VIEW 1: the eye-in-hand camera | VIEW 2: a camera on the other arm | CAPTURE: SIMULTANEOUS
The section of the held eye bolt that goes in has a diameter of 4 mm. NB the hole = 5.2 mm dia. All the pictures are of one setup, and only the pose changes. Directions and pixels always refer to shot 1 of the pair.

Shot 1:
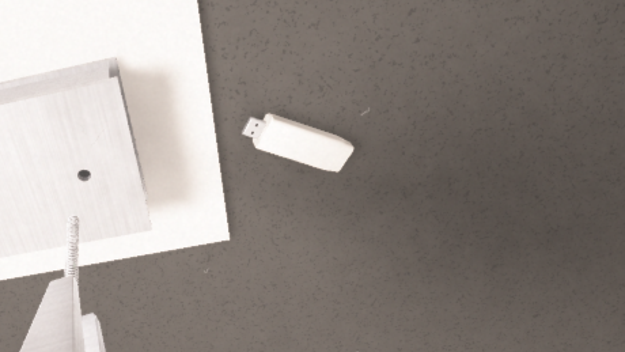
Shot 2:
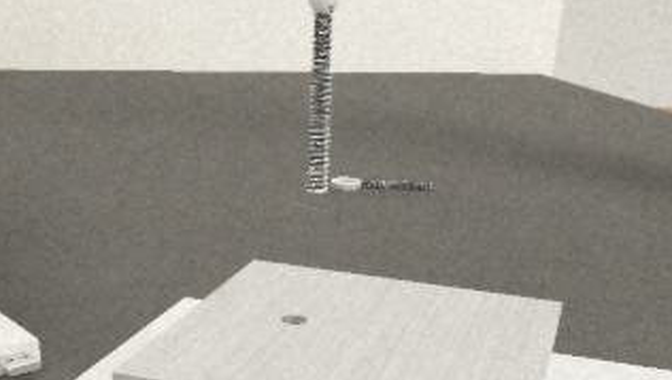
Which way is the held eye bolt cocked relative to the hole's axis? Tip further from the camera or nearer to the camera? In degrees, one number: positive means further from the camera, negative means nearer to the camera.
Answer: -2
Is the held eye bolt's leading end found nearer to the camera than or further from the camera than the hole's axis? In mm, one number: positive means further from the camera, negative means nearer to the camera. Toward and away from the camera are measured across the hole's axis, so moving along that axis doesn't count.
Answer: 2.2
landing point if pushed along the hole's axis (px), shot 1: (77, 180)

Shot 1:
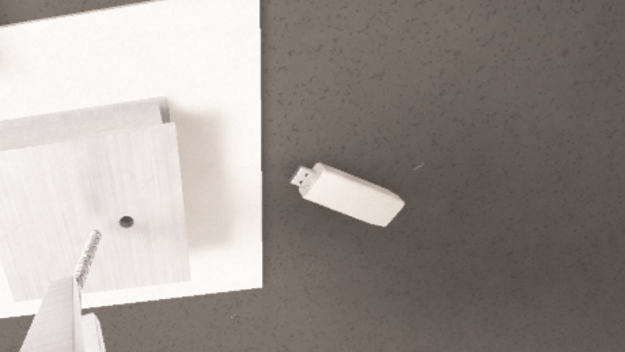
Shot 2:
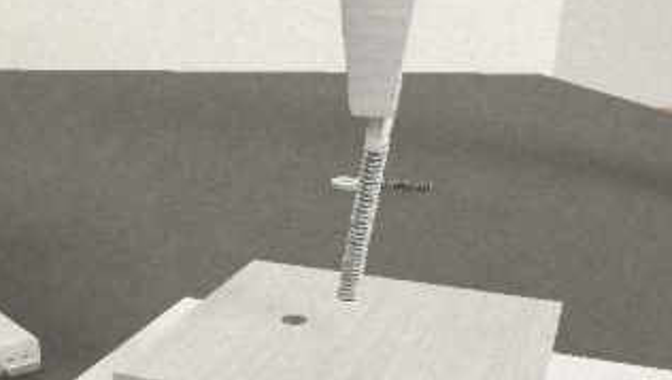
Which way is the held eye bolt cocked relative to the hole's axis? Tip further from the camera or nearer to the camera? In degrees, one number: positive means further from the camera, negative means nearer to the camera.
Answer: 8
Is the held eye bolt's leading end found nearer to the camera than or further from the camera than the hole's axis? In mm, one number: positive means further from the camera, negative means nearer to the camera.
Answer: 0.2
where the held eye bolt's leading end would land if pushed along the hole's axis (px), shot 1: (96, 223)

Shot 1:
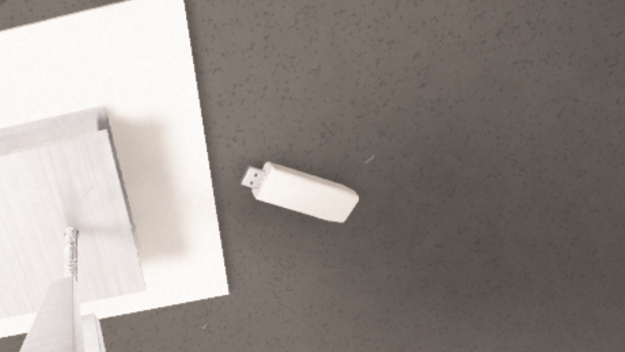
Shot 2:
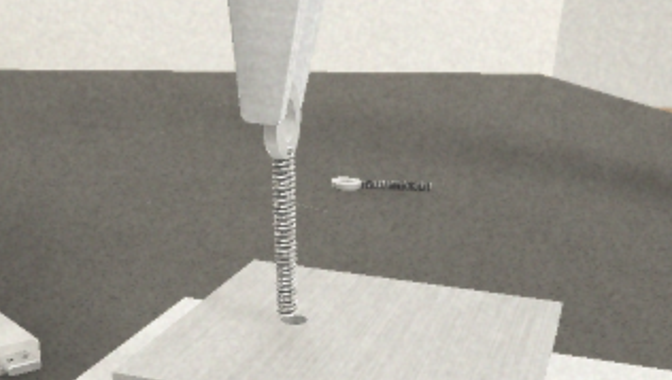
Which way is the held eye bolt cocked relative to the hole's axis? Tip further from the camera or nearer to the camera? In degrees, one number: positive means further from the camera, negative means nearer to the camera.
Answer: 3
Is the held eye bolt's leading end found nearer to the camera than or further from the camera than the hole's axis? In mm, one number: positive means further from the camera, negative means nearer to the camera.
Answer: -2.7
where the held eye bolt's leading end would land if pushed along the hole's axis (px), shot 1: (71, 227)

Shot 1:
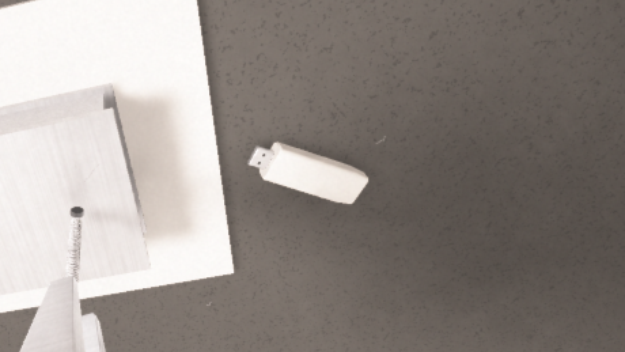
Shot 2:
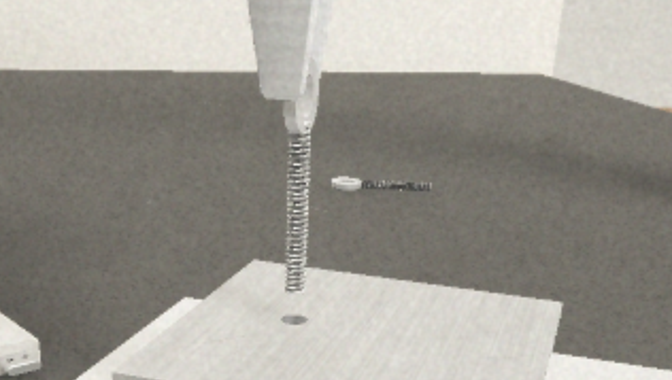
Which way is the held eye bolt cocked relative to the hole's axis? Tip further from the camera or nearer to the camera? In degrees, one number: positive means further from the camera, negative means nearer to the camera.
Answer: 0
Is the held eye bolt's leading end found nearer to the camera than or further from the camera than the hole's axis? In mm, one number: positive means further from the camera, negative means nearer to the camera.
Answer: 0.0
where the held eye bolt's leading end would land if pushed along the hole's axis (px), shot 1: (77, 212)

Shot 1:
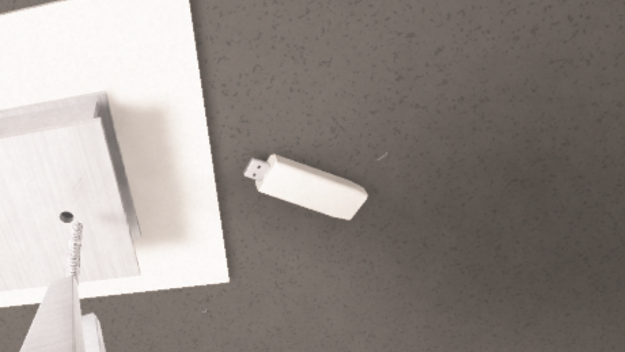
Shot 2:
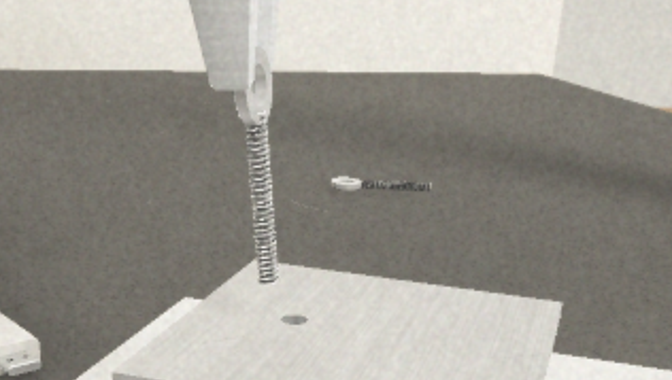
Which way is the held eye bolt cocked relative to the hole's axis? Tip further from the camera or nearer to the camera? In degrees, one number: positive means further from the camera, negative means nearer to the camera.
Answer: 4
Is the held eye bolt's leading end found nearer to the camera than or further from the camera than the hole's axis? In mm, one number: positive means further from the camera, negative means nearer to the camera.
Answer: -2.9
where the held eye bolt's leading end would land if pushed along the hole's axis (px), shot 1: (79, 213)
